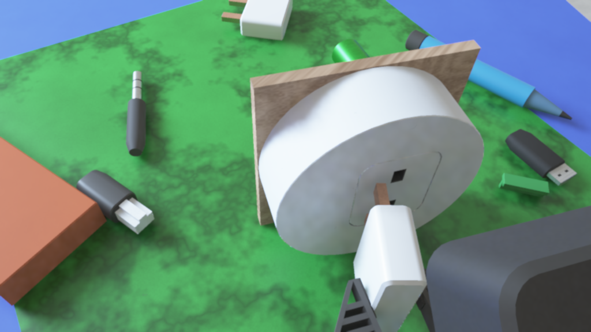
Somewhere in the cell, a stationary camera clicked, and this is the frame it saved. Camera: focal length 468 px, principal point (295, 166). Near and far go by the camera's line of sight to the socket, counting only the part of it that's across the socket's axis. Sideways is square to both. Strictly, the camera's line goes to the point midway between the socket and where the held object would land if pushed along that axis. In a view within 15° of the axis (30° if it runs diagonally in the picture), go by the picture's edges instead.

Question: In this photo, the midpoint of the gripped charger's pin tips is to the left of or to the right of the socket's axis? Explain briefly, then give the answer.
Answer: Tip at (374, 202), socket at (393, 191)
Gap along the axis ≈ 2.5 mm
Pushed straight in, it lands at (372, 197)
Its miss has a component of 21.8 px to the left
Scale that way ≈ 2.33 px/mm
Offset = 21.8 / 2.33 = 9.4 mm
So: left
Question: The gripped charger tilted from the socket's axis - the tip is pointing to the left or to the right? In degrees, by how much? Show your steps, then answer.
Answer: Tip at (374, 202)
30 mm back along its center line: (384, 265)
If it were straight, that would be at (404, 263)
The difference has a component of 18.6 px to the left
At about 2.58 px/mm, that's 18.6 / 2.58 = 7.2 mm
Its rear end leans asin(7.2 / 30) = 14° that way, so its tip points to the right
So: 14° right
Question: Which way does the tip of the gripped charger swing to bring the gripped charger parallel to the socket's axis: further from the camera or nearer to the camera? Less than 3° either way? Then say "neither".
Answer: nearer
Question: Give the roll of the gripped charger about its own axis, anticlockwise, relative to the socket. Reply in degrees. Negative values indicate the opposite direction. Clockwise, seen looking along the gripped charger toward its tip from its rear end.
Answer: -2
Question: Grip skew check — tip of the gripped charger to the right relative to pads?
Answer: yes
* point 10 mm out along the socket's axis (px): (403, 210)
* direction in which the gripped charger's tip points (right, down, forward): [-0.02, -0.77, 0.64]
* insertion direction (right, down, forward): [-0.29, -0.75, 0.60]
